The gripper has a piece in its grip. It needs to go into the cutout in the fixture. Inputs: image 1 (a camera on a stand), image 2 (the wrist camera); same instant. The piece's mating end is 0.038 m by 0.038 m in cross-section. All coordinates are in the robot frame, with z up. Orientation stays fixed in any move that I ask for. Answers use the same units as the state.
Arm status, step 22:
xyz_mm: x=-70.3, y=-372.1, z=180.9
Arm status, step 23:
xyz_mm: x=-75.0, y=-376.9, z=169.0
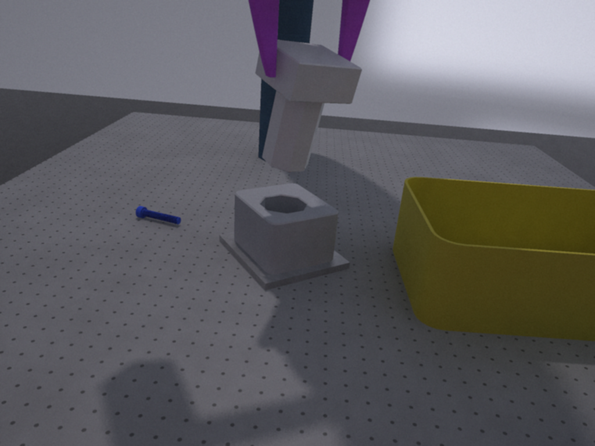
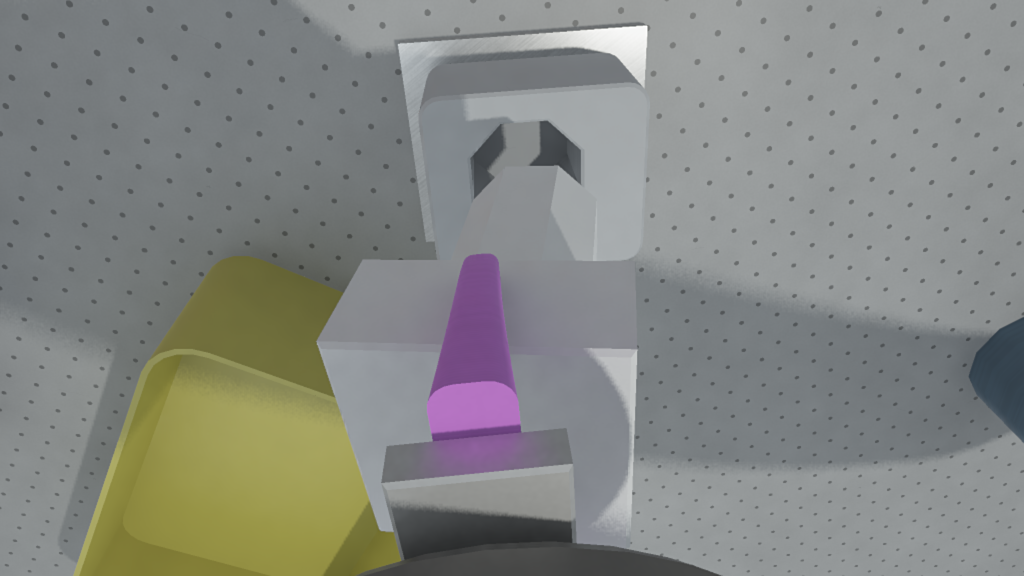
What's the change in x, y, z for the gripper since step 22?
x=-4.7, y=-4.8, z=-11.9
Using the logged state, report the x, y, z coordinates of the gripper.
x=-75.0, y=-376.9, z=169.0
